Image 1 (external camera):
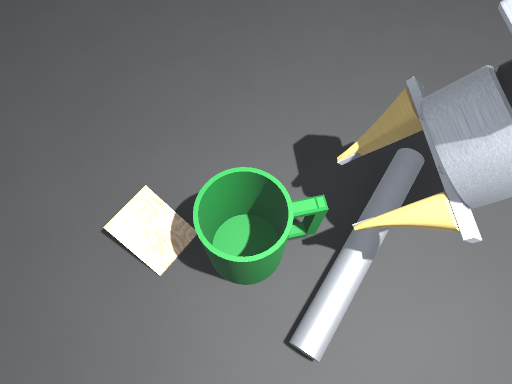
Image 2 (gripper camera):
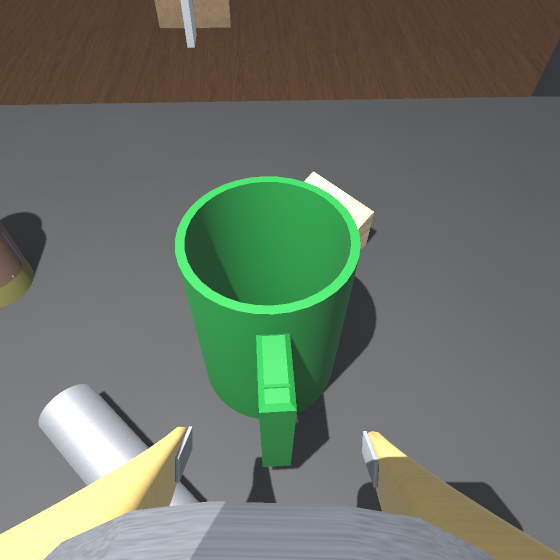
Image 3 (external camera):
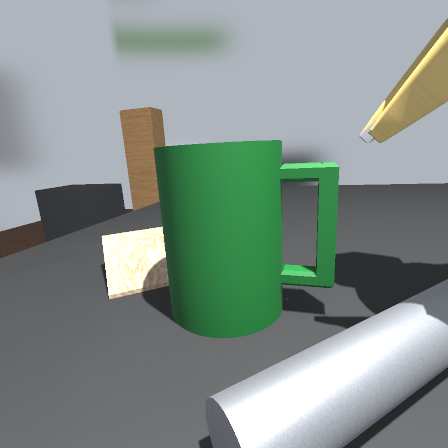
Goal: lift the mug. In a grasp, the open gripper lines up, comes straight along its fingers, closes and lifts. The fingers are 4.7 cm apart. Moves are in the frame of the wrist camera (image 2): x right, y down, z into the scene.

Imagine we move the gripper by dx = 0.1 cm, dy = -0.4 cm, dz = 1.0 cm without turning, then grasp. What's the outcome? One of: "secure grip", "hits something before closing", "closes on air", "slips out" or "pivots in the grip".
closes on air

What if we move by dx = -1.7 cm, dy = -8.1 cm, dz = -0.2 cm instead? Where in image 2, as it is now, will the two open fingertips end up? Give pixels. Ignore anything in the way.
(127, 143) and (299, 148)

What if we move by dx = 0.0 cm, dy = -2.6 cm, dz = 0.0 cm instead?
(192, 343) and (362, 348)
